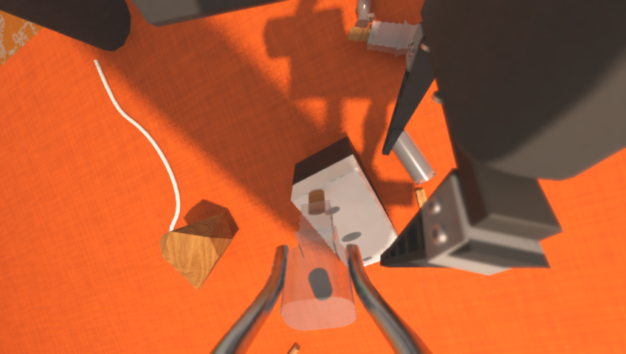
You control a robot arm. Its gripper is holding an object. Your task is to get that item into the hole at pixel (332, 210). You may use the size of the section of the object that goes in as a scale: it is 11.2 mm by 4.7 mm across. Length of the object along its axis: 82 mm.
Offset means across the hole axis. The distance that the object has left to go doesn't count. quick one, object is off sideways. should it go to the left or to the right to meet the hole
to the right
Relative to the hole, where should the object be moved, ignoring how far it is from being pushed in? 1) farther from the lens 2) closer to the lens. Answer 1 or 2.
1
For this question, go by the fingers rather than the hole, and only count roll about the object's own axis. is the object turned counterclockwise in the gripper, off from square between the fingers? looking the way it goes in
yes
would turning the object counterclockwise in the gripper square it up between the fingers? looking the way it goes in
no
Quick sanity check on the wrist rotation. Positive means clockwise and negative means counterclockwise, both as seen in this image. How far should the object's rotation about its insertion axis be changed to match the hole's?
-19°
